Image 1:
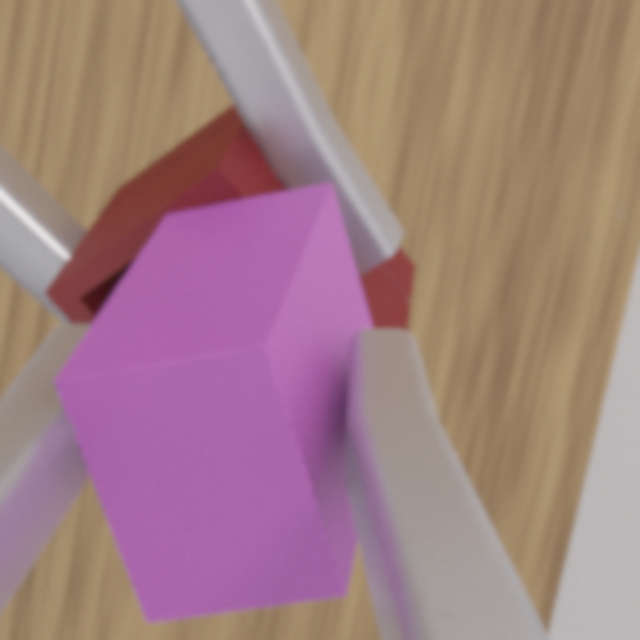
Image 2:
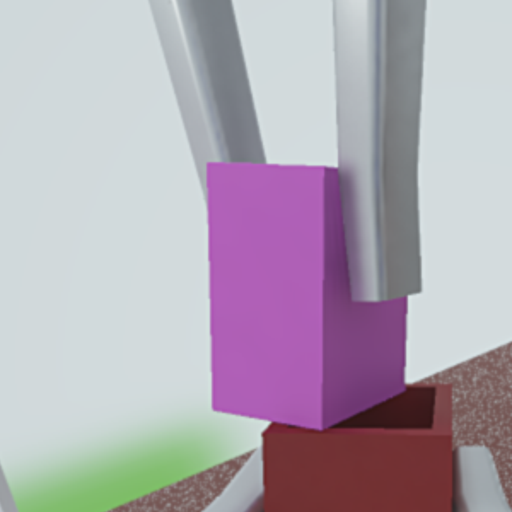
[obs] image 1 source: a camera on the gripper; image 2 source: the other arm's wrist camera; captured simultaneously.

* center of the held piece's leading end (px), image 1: (280, 301)
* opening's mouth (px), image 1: (223, 339)
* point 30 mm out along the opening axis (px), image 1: (176, 459)
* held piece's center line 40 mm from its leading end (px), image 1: (213, 465)
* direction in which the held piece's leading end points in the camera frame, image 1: [0.10, -0.37, 0.93]
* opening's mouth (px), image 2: (370, 404)
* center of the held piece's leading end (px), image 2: (315, 400)
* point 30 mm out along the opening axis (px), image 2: (369, 254)
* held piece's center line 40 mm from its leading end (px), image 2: (316, 196)
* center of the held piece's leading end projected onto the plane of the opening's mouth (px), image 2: (315, 404)
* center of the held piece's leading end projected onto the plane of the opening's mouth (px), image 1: (281, 299)

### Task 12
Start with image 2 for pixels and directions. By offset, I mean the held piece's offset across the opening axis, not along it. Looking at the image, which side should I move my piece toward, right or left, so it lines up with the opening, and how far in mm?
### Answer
Right, 11 mm

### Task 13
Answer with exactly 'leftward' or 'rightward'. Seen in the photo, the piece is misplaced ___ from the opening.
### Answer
leftward

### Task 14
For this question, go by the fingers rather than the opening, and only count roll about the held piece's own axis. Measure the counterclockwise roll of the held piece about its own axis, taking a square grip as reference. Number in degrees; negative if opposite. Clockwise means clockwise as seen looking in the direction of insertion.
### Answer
16

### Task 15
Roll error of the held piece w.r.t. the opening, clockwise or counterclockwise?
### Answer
clockwise

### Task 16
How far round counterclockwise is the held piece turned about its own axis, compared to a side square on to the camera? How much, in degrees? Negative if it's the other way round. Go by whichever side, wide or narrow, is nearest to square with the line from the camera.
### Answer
-33

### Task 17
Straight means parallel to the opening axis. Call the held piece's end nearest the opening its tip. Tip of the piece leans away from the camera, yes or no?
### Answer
Yes

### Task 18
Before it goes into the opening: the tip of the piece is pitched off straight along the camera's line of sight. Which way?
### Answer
Away from the lens

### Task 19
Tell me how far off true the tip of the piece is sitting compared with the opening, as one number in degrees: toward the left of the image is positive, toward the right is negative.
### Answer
2°

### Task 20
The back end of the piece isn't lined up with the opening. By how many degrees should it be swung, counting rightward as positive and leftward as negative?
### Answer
-2°

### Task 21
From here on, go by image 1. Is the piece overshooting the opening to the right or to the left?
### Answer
right

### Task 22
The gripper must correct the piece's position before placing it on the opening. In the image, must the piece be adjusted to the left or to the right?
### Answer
To the left

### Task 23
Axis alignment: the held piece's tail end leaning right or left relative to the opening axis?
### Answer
left

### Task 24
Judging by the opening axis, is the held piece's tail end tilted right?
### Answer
no
